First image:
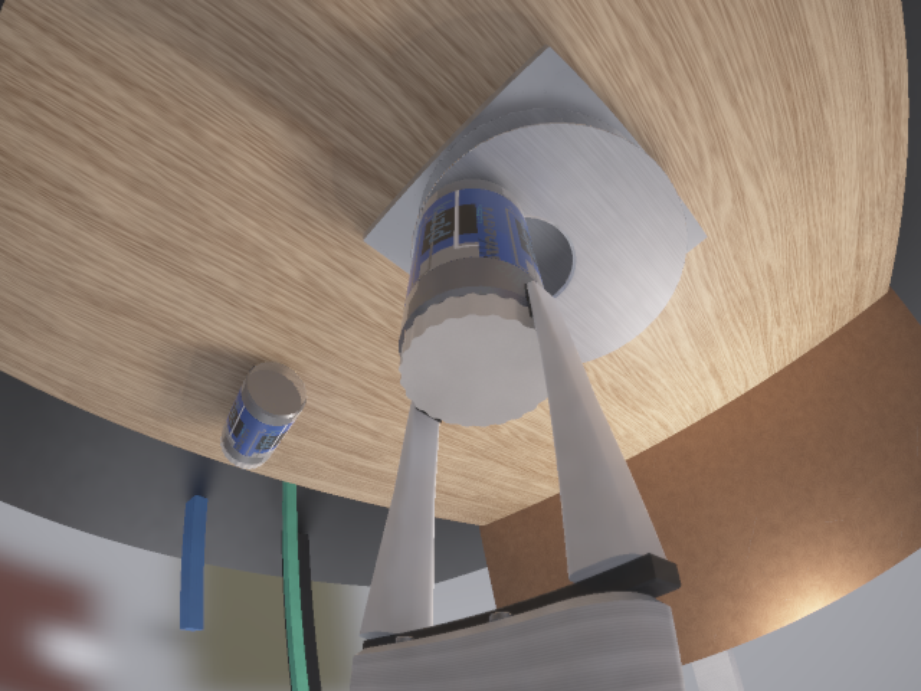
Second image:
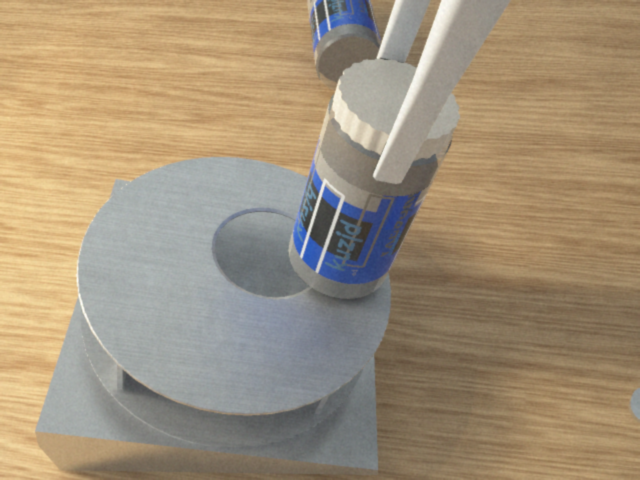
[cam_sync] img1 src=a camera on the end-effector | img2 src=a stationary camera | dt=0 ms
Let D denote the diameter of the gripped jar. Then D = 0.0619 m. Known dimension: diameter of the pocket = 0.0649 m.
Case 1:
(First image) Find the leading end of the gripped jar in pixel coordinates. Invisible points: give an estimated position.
[472, 226]

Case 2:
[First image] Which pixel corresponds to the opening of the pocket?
[522, 265]

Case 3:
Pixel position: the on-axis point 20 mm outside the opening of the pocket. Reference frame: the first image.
[525, 282]

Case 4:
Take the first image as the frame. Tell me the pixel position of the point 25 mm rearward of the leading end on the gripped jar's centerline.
[473, 247]

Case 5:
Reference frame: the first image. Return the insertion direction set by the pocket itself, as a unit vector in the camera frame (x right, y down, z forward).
[0.01, -0.65, 0.76]

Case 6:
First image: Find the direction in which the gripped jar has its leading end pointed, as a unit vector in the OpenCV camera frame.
[0.00, -0.66, 0.75]

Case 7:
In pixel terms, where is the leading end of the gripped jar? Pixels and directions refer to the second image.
[338, 258]

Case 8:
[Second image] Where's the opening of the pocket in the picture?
[269, 251]

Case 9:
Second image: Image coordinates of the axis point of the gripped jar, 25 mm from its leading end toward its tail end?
[348, 231]

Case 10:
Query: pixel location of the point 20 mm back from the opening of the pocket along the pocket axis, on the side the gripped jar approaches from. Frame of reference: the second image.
[275, 229]

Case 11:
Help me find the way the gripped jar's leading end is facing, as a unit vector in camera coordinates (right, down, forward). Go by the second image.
[-0.21, 0.63, 0.75]

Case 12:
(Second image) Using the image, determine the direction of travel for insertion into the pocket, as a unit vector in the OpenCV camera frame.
[-0.23, 0.62, 0.75]

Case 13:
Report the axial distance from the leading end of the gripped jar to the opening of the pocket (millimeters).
2.5 mm

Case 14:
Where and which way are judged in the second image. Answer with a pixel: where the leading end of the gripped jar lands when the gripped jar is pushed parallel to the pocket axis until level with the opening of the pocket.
[337, 260]

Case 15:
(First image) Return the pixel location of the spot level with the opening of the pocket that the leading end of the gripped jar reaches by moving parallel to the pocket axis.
[472, 225]

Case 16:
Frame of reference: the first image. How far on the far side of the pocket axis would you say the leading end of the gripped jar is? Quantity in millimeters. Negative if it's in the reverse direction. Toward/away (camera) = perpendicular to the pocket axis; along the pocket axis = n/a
-31.5

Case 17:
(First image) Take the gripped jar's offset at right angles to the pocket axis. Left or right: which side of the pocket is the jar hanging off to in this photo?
left

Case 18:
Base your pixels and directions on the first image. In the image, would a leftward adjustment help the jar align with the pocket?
No

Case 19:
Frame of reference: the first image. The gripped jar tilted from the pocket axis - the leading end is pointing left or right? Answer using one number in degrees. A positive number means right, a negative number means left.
0

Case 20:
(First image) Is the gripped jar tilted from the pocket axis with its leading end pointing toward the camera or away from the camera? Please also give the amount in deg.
toward, 1 degree

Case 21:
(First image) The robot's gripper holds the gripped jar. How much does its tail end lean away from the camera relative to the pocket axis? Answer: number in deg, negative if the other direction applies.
1

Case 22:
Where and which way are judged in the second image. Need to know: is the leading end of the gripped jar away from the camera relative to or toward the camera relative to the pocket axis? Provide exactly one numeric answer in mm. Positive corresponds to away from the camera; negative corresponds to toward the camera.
10.5

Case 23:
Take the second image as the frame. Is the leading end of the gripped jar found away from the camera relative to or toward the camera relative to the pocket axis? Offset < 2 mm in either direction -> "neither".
away
